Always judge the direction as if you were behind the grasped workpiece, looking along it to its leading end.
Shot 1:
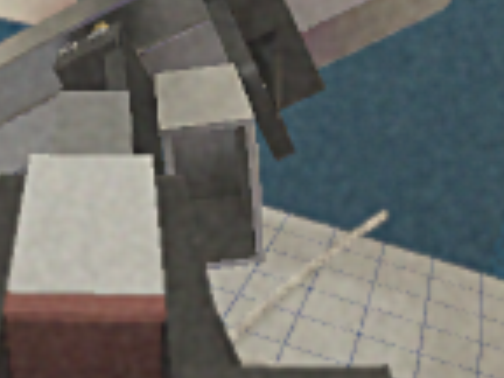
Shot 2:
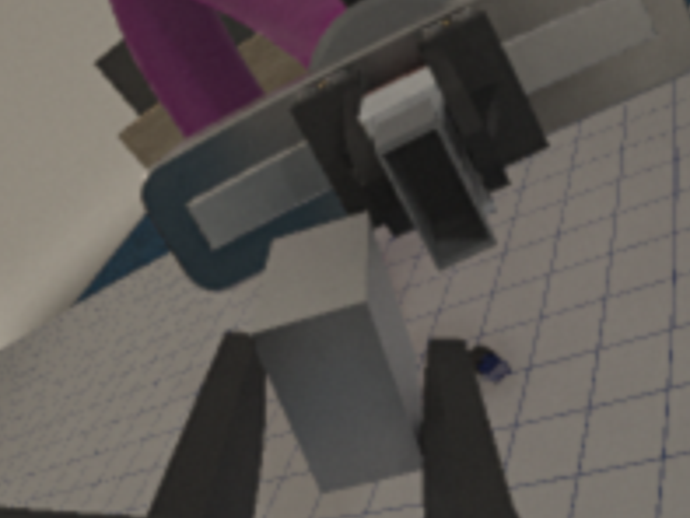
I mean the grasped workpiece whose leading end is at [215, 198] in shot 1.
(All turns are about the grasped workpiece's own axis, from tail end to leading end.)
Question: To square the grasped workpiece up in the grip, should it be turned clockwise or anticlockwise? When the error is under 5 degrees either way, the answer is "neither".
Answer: clockwise
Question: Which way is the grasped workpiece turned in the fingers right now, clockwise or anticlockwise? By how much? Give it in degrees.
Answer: anticlockwise, 20 degrees
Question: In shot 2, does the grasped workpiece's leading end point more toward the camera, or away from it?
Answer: away
